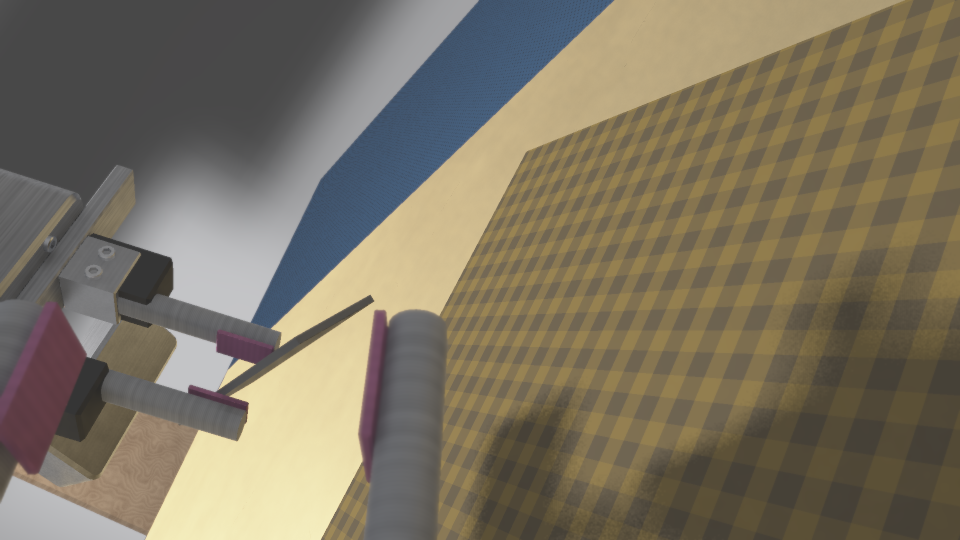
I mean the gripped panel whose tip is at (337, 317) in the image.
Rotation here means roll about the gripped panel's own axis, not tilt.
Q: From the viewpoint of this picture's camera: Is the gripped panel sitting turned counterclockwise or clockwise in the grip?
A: Clockwise

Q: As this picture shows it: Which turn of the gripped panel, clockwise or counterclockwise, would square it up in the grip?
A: Counterclockwise

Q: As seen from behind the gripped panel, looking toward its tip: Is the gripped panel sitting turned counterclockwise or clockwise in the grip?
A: Counterclockwise
